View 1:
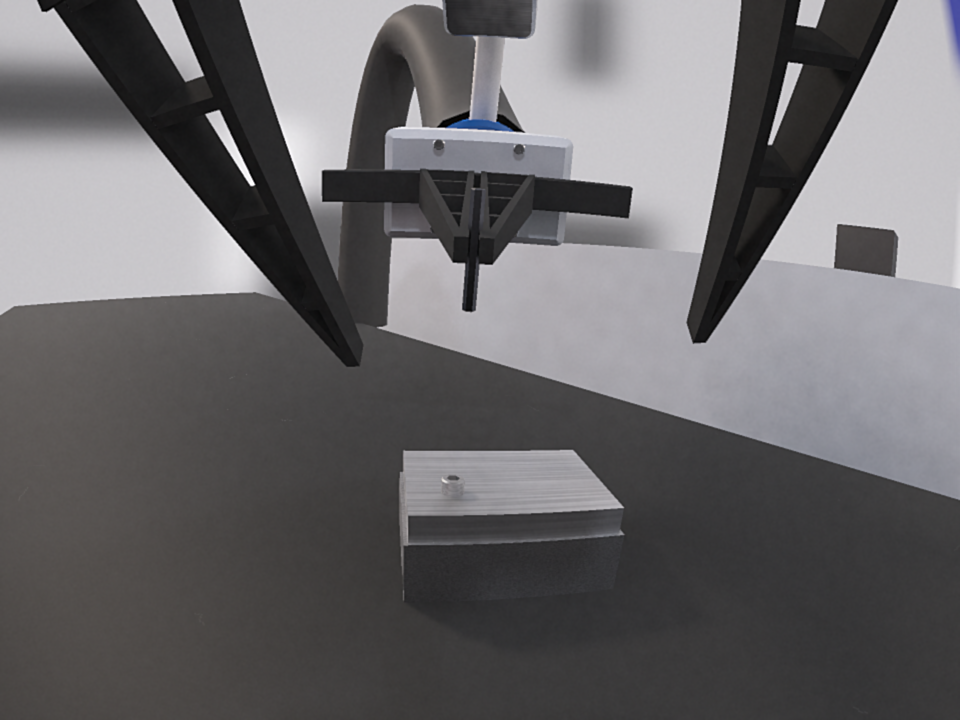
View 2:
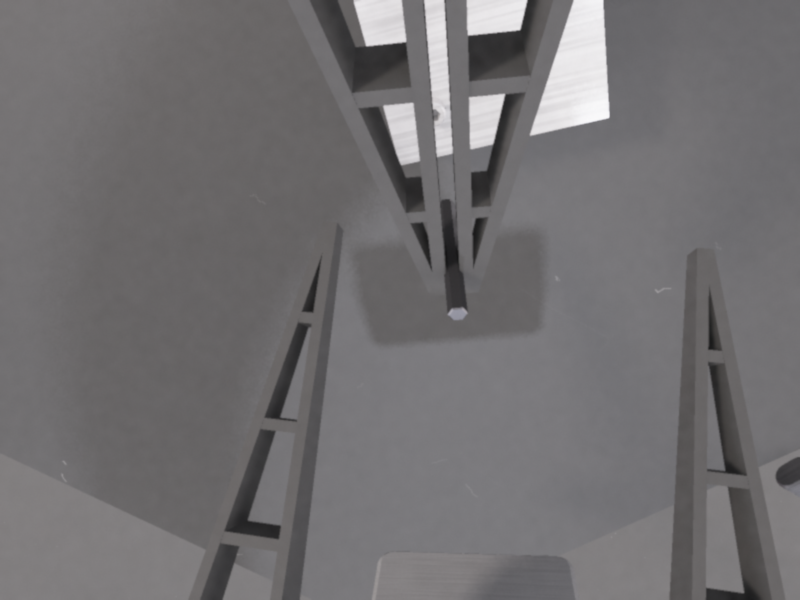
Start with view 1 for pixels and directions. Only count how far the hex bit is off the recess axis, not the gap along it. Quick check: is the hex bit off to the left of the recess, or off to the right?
It's off to the right.
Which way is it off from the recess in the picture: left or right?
Right
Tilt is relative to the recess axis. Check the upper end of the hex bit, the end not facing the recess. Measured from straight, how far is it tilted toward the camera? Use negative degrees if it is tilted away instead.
9°
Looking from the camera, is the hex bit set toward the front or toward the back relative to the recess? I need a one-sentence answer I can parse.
It is set toward the front.
